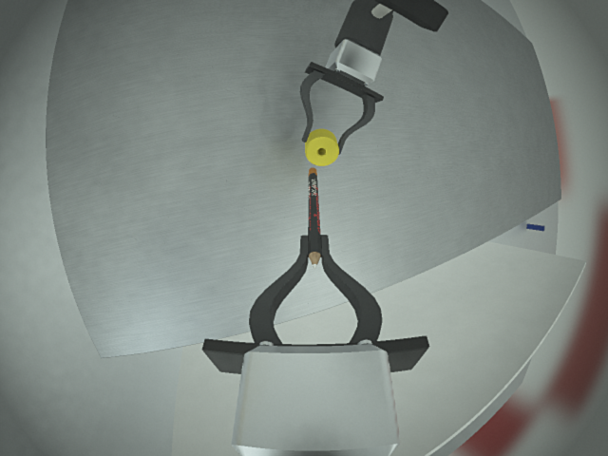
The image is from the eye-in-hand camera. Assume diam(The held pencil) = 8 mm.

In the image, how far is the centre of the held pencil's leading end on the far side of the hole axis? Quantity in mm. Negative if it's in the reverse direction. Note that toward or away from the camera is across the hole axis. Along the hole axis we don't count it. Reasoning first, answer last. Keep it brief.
Leading end at (312, 170), hole at (321, 152)
Gap along the axis ≈ 28.1 mm
Pushed straight in, it lands at (311, 156)
Its miss has a component of 3.3 px away from the camera
Scale that way ≈ 0.83 px/mm
Offset = 3.3 / 0.83 = 4.0 mm
=> 4.0
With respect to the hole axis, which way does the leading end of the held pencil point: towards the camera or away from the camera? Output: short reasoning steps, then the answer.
If it were straight, the held pencil would be seen about 33° from end-on
It's seen about 24° from end-on
Its back end leans 33 - 24 = 9° towards the camera, so its leading end points away from the camera
=> away
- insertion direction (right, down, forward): [0.00, -0.72, 0.69]
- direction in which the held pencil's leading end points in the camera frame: [0.02, -0.60, 0.80]
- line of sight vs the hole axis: 29 deg
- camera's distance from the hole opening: 26.4 cm
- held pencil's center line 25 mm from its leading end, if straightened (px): (313, 186)
